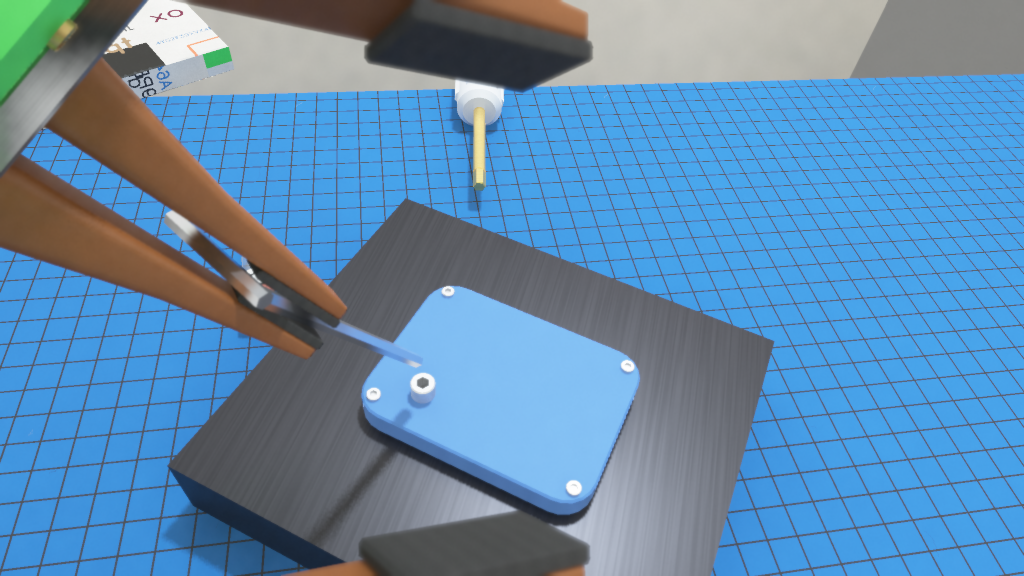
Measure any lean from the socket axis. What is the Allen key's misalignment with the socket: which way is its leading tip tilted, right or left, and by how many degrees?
Right, 21.2 degrees
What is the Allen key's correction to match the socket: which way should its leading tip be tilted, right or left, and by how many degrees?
Left, 21.2 degrees
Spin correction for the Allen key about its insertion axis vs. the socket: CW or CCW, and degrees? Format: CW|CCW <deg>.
CCW 16.4
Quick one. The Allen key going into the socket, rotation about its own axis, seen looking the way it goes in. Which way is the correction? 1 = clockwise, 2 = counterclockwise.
2
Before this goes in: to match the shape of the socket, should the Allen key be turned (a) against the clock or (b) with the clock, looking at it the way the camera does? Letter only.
a
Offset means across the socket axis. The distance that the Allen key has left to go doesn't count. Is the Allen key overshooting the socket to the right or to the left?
left
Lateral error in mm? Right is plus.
-1.2 mm
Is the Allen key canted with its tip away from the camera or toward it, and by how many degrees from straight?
Tip away from the camera, 24.1°
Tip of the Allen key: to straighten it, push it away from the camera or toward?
Toward
